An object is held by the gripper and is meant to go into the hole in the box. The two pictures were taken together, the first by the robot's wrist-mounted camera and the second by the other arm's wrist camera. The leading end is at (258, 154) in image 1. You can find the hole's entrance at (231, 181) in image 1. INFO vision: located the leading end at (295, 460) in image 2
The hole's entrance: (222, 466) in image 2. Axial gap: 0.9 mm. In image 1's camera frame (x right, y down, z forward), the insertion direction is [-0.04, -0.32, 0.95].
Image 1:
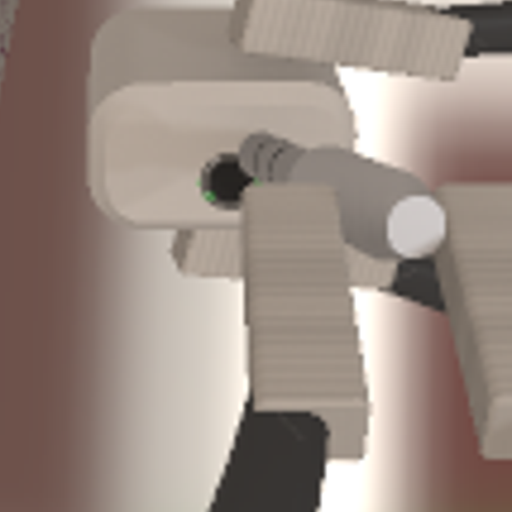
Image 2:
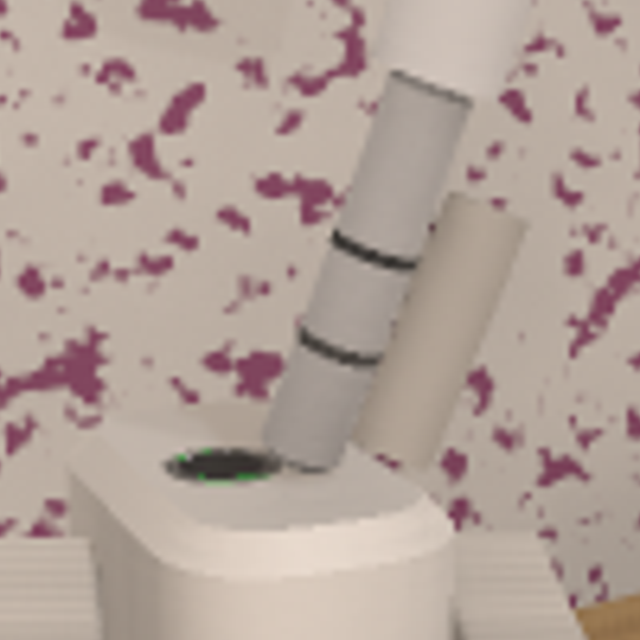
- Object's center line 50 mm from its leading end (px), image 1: (387, 213)
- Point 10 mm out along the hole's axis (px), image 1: (237, 214)
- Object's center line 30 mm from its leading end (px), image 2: (435, 76)
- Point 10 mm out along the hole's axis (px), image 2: (220, 335)
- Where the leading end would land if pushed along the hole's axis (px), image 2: (295, 472)
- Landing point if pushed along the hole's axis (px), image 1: (258, 151)
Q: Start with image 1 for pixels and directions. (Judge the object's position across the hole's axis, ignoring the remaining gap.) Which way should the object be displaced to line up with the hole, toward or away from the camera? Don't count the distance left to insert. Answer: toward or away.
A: away
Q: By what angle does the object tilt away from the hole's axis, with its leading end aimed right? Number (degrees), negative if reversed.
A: -13
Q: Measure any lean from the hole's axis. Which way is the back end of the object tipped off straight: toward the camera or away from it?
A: The back end is tipped toward the camera.
